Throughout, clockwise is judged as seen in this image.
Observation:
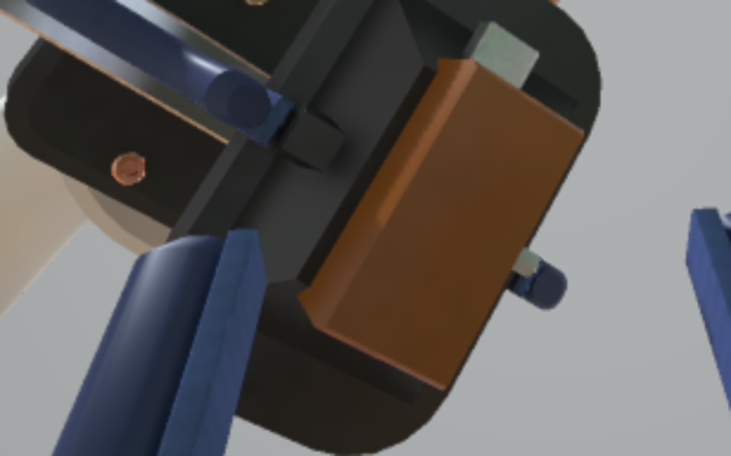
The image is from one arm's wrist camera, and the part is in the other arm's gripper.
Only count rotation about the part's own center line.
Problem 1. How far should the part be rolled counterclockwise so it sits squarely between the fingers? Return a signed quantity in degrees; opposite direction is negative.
-2
